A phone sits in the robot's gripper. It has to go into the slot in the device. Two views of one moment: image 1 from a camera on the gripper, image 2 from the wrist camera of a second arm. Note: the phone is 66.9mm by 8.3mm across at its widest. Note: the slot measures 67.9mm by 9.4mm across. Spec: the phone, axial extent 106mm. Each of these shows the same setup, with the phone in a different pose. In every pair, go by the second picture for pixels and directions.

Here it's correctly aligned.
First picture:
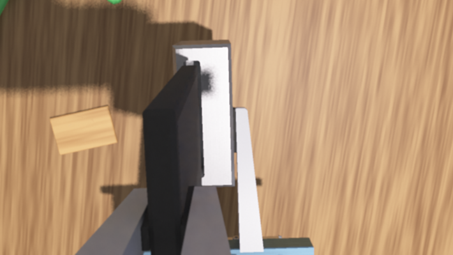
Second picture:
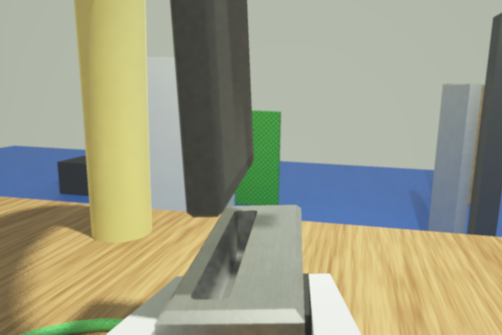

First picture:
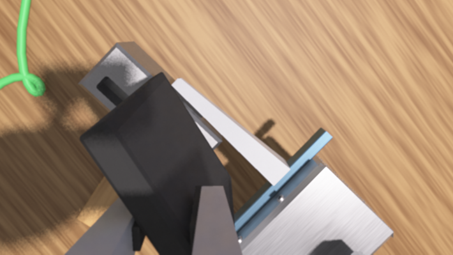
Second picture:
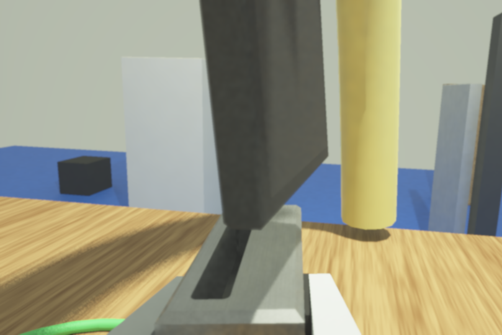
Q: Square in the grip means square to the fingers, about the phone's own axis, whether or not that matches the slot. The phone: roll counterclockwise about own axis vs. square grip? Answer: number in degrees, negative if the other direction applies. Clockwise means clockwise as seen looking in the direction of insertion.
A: 30
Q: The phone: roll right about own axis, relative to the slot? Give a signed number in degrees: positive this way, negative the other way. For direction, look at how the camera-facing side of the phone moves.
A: -14
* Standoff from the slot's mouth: 23.3 mm

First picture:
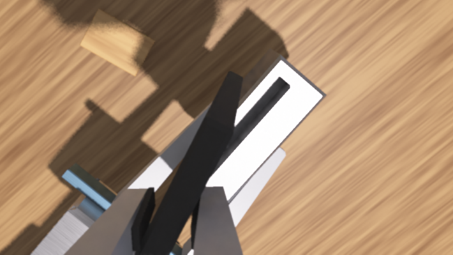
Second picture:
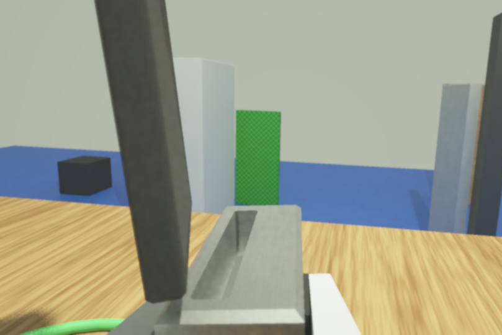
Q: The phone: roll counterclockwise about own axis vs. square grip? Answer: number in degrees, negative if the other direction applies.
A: -29
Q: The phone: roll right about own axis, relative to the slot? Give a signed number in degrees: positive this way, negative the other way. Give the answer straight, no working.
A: 14
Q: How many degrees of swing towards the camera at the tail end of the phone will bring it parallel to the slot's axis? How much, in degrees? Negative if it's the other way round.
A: -1
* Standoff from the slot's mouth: 5.3 mm

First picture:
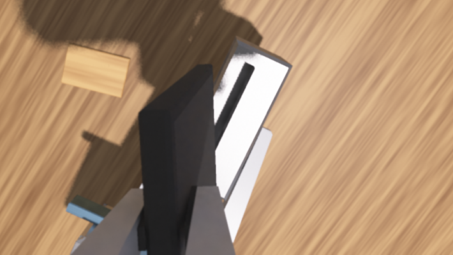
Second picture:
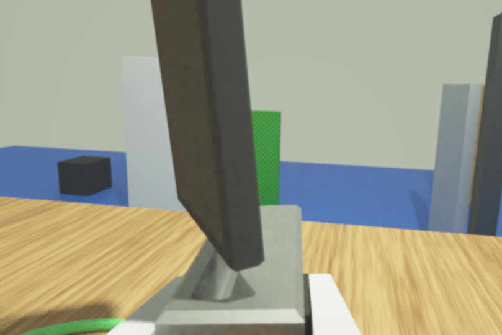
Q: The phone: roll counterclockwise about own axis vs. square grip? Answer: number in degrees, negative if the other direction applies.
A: 0
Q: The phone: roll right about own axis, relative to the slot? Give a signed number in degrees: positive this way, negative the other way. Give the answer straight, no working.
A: 27
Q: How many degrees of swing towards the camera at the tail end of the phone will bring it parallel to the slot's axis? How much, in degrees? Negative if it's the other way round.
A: -1
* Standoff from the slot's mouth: 7.4 mm

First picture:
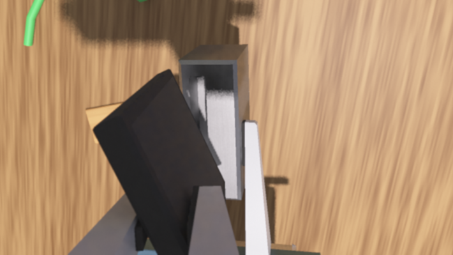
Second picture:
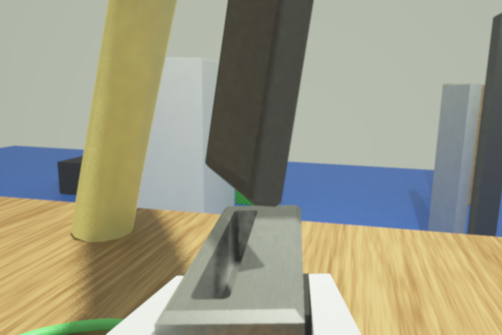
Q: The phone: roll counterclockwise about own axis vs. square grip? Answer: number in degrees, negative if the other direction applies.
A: 23
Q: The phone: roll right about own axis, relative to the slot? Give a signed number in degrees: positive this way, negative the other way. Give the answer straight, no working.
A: 23
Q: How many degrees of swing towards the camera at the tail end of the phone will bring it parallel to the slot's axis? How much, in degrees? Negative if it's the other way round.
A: 4
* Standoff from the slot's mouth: 17.3 mm
